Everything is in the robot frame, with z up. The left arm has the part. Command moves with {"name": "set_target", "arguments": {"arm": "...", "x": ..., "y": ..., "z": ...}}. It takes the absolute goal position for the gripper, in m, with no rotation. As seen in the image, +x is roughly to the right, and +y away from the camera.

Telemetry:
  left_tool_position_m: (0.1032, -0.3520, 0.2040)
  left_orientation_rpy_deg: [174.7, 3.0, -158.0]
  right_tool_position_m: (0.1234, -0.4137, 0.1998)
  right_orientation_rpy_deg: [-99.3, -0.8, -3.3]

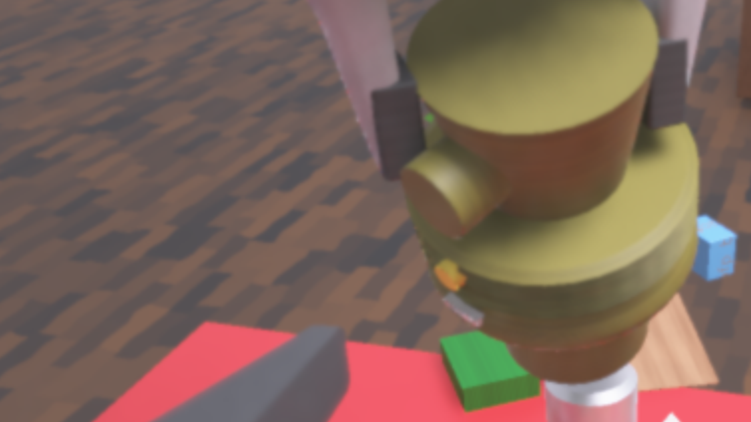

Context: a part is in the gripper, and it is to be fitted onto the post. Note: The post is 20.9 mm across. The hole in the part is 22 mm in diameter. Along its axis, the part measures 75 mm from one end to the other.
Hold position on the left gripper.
{"name": "set_target", "arguments": {"arm": "left", "x": 0.1032, "y": -0.3520, "z": 0.2040}}
